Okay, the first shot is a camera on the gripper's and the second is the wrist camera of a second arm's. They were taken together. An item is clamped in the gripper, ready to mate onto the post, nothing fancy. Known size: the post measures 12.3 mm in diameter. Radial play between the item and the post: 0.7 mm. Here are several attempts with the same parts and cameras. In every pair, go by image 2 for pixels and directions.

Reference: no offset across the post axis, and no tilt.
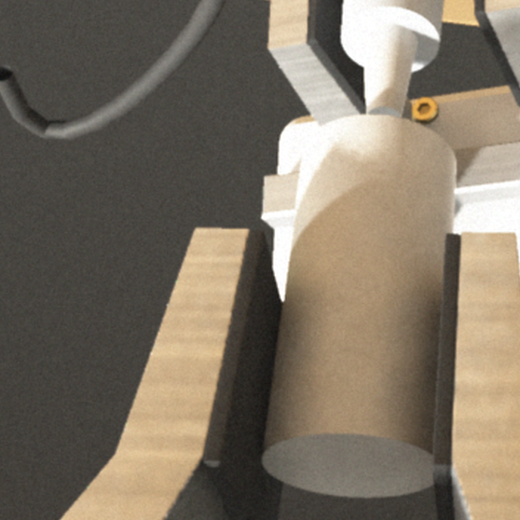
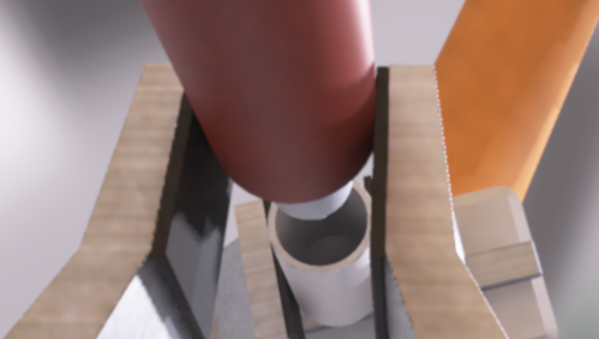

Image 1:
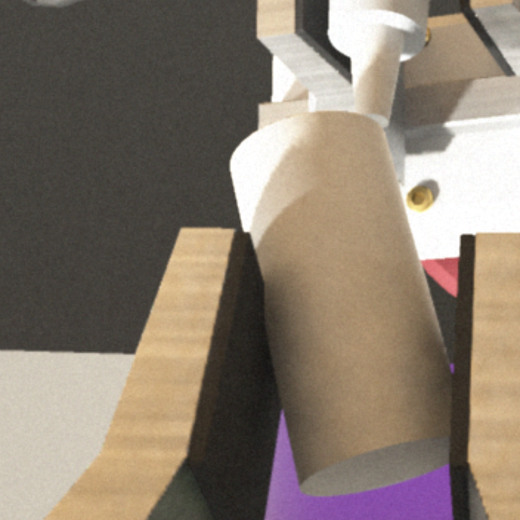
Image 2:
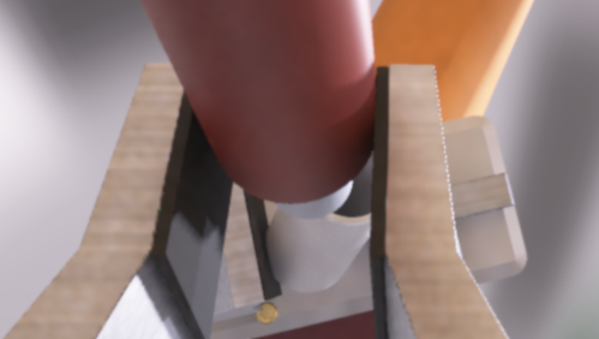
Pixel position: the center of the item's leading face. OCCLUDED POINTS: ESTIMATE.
[348, 175]
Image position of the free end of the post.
[317, 207]
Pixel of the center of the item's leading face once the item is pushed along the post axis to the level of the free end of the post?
[345, 157]
